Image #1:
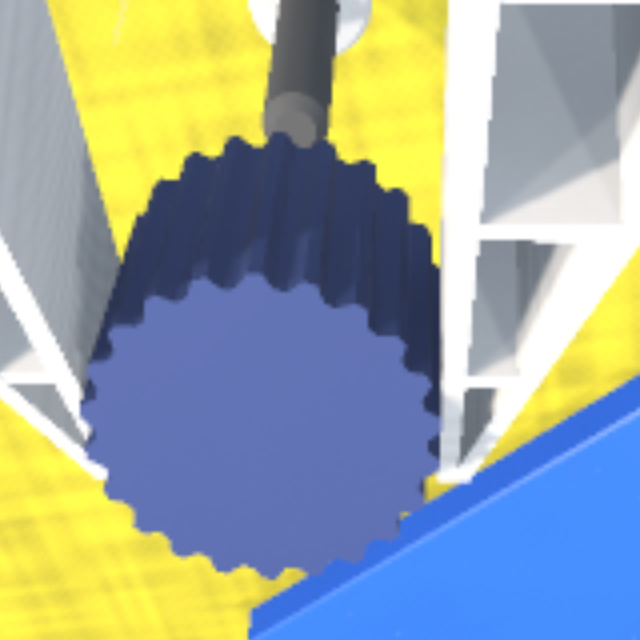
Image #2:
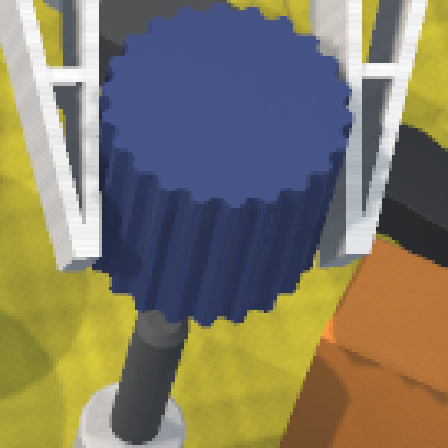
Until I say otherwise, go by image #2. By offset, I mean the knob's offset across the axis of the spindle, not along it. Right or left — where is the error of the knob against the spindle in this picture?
Right

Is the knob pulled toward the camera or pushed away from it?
pulled

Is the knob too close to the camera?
Yes.

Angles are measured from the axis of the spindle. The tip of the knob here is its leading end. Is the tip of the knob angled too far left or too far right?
Too far right

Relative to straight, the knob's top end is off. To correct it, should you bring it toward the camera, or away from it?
toward

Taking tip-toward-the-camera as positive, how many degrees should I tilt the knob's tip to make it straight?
-4 degrees

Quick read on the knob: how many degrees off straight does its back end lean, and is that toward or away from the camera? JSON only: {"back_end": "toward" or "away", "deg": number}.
{"back_end": "away", "deg": 4}
